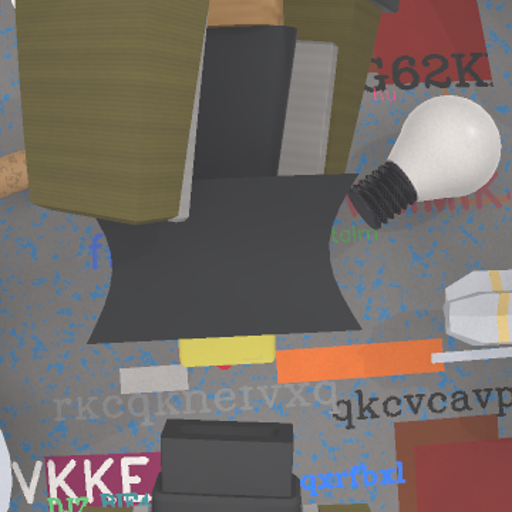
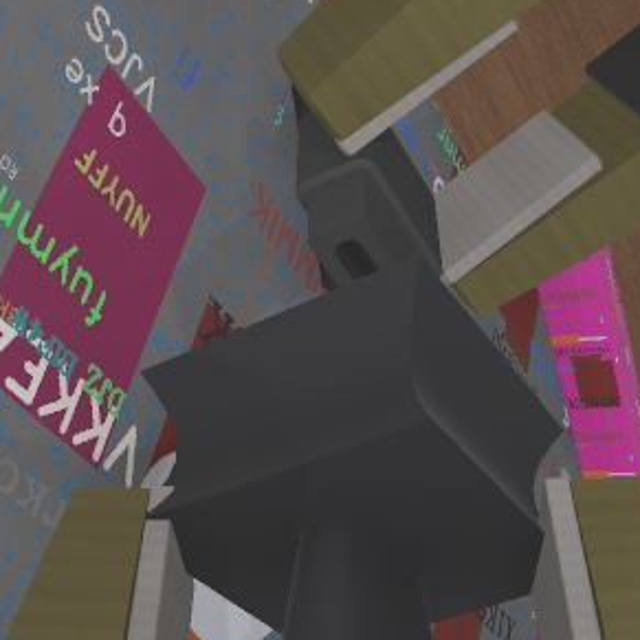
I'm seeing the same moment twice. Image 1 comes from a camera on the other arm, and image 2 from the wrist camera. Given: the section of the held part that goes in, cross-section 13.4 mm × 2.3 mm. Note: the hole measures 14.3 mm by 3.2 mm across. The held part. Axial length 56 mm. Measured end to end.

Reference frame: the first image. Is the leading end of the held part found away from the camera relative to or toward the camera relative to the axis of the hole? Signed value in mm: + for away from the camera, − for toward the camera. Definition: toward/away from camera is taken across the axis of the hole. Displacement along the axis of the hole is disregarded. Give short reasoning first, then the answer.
The first image: tip at (228, 362), hole at (228, 430)
The second image: tip at (358, 351), hole at (373, 284)
Let g be the gap along the axis, d the offset away from the first image's camera, and s the offset to the right in the first image
s ≈ -0.2 mm
In the first image it looks 9.4 mm out along the axis: 0.92 g + 0.38 d = 9.4
In the second image it looks -1.9 mm across the axis (right is positive): -0.87 d - 0.48 s = -1.9
Solving: g = 9.3 mm, d = 2.3 mm
Answer: 2.3
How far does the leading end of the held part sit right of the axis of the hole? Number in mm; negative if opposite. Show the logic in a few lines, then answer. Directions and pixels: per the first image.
Tip at (228, 362), hole at (228, 430)
Gap along the axis ≈ 9.3 mm
Pushed straight in, it lands at (227, 424)
Its miss has a component of 1.2 px left
Scale that way ≈ 7.03 px/mm
Offset = 1.2 / 7.03 = 0.2 mm
Answer: -0.2
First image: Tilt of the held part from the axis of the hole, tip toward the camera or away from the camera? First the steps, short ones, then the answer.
If it were straight, the held part would be seen about 73° from end-on
It's seen about 75° from end-on
Its tail end leans 75 - 73 = 2° away from the camera, so its tip points toward the camera
Answer: toward
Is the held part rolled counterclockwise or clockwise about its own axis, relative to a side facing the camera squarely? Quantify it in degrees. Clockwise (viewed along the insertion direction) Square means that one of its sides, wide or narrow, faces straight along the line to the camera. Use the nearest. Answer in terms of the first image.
clockwise, 1 deg
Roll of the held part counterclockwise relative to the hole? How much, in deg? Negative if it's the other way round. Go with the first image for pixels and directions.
3
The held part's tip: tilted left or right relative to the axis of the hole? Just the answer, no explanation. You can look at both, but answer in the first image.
right
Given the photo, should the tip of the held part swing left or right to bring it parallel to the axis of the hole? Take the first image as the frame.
left
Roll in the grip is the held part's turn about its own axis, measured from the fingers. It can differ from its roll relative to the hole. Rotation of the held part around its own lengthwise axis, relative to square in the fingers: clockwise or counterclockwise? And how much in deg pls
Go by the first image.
counterclockwise, 31 deg
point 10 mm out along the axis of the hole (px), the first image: (229, 362)
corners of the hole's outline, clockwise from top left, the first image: (179, 424), (278, 427), (278, 436), (176, 432)
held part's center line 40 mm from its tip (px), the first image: (213, 72)
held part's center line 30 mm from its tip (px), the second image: (364, 600)
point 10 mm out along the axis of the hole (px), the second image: (376, 347)
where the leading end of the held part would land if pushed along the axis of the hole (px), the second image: (357, 293)
